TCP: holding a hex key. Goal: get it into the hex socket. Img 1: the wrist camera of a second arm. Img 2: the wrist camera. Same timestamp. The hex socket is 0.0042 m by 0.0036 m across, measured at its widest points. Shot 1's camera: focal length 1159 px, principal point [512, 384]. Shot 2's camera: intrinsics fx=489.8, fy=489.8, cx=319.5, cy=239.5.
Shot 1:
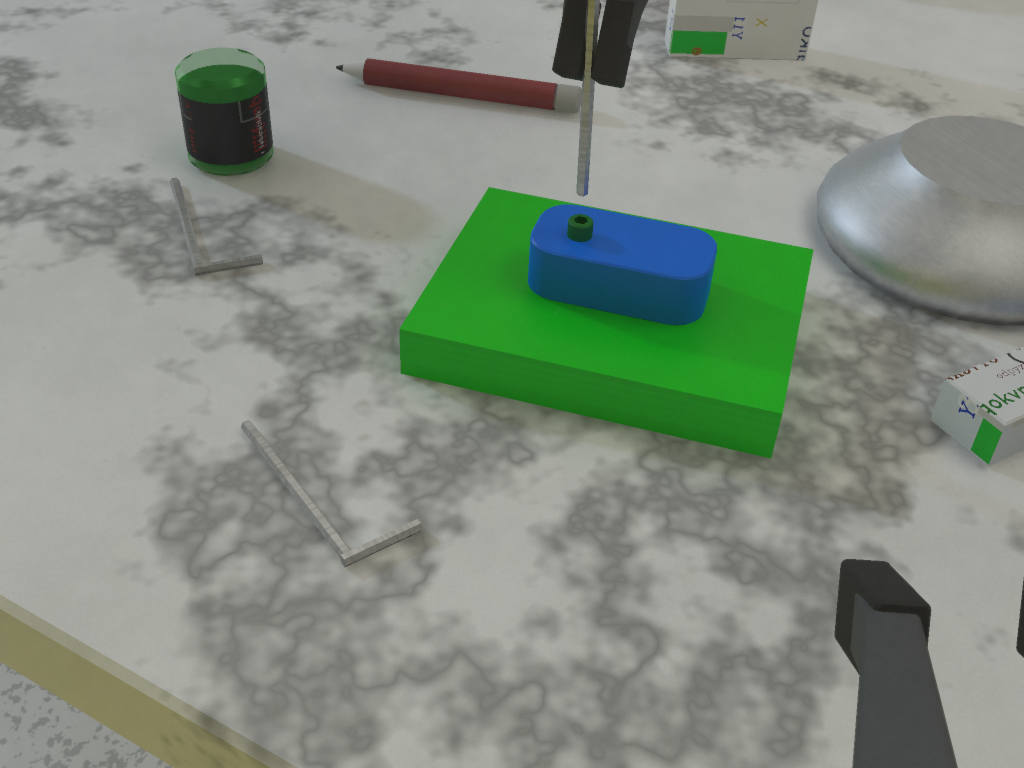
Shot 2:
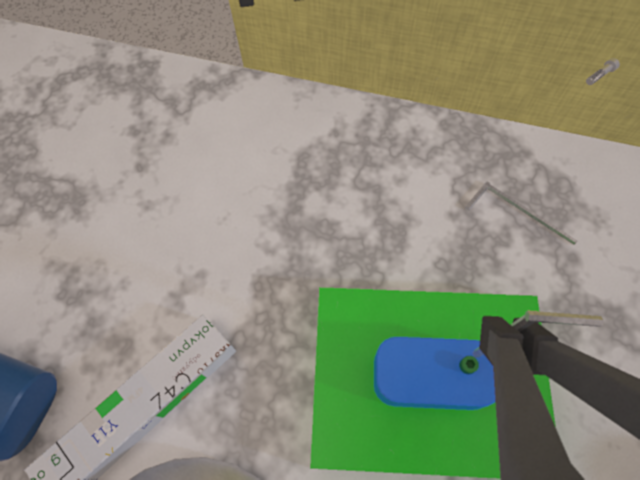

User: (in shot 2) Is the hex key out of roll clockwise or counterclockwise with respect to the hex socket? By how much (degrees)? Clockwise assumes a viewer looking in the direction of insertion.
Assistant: Unclear from this view: probably between 27° clockwise and 2° counterclockwise. A closer look or another angle would help.

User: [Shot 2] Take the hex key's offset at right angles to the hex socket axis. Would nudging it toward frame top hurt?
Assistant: Yes

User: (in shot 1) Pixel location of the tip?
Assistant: [582, 193]

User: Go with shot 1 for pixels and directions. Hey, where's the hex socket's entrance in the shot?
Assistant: [581, 220]

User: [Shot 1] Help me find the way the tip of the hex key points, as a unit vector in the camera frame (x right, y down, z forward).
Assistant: [-0.01, 0.77, 0.64]

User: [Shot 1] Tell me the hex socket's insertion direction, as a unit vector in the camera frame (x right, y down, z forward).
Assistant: [-0.04, 0.76, 0.65]

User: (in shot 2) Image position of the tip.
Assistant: [476, 353]

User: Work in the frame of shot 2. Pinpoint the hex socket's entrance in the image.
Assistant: [470, 363]

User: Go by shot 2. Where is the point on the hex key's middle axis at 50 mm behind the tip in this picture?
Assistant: [525, 321]

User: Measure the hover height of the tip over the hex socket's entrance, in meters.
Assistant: 0.0097 m

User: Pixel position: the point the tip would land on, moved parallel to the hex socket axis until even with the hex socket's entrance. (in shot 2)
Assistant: [470, 358]

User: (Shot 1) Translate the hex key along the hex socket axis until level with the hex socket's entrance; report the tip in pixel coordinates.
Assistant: [579, 224]

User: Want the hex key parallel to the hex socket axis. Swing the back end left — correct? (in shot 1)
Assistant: No

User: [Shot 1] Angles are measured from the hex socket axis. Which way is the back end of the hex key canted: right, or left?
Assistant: It's canted left.

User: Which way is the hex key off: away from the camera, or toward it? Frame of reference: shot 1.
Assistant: toward

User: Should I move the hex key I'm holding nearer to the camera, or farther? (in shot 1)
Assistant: I should move it farther.
